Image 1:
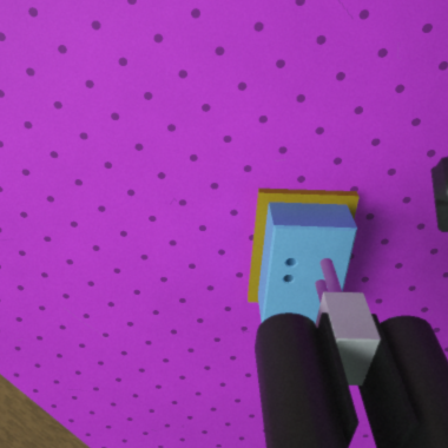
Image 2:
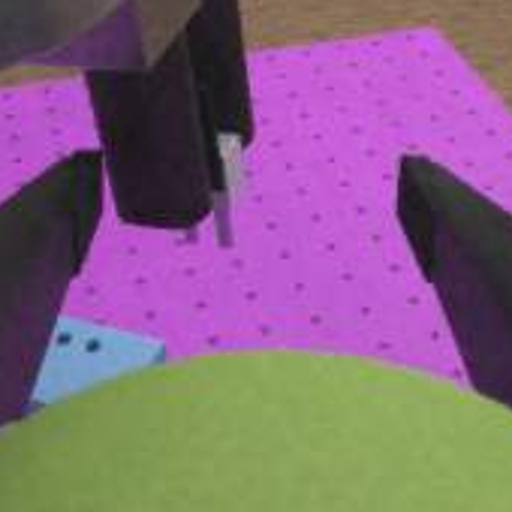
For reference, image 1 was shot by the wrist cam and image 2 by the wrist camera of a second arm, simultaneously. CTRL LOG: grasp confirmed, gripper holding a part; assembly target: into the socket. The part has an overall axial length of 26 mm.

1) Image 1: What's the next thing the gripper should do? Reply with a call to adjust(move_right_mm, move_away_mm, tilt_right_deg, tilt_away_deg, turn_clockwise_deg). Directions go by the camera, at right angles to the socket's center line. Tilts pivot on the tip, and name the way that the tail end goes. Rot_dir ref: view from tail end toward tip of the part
adjust(-9.6, 34.5, 0, -6, 0)
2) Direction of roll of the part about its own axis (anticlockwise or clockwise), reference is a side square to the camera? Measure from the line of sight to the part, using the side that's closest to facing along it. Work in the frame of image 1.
Clockwise
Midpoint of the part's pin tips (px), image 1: [323, 273]
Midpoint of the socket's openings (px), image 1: [290, 271]
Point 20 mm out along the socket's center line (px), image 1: [299, 312]
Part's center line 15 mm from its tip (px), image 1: [338, 321]
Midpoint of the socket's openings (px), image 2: [77, 342]
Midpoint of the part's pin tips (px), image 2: [208, 242]
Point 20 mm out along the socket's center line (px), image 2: [67, 281]
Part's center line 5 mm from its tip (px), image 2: [205, 223]
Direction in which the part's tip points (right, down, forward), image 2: [0.11, 0.79, 0.60]
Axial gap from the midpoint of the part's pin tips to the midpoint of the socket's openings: 39.8 mm
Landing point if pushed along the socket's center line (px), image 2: [214, 370]
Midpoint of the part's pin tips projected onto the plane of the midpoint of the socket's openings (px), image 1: [297, 190]
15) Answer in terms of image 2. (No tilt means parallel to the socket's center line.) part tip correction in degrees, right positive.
-5
